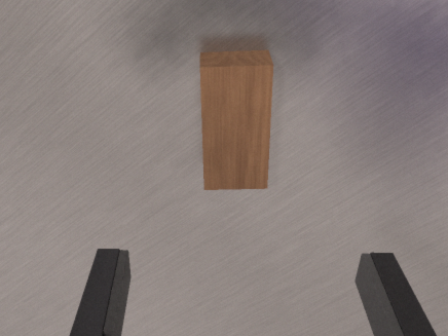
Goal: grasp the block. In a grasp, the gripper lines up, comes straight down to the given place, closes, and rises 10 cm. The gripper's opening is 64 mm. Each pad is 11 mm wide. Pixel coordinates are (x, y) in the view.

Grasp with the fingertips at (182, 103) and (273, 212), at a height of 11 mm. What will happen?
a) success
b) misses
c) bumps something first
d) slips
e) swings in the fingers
d
